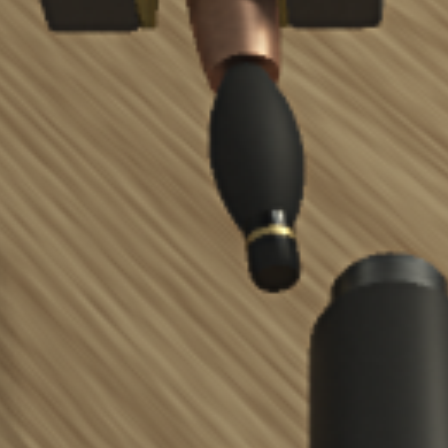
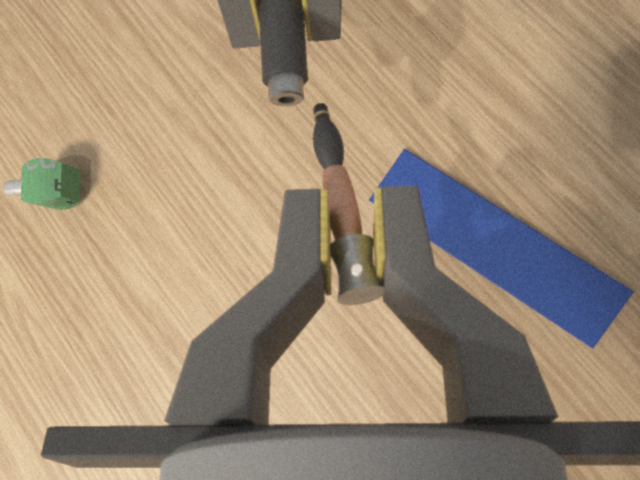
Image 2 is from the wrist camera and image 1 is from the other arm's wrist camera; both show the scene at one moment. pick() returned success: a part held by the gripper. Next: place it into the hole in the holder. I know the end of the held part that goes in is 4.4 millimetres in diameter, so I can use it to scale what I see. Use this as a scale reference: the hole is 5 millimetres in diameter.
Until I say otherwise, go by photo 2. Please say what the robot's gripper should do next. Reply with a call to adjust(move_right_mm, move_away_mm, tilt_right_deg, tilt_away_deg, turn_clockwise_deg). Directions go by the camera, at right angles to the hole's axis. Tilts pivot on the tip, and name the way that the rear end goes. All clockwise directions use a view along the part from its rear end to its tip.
adjust(-9.3, 0.8, -6, 17, 0)
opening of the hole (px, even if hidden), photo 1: x=390, y=300
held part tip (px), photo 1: x=276, y=278
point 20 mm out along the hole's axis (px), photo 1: x=384, y=159
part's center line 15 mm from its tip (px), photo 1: x=253, y=138
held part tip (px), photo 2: x=319, y=107
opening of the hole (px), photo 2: x=286, y=100
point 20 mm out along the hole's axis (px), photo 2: x=290, y=168
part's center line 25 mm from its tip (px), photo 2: x=336, y=181
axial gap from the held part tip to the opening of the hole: 3.1 mm
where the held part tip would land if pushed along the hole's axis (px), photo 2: x=319, y=96
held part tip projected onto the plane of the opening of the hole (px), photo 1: x=276, y=302
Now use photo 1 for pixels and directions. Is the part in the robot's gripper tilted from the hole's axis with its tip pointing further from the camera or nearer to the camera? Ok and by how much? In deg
further, 17 degrees
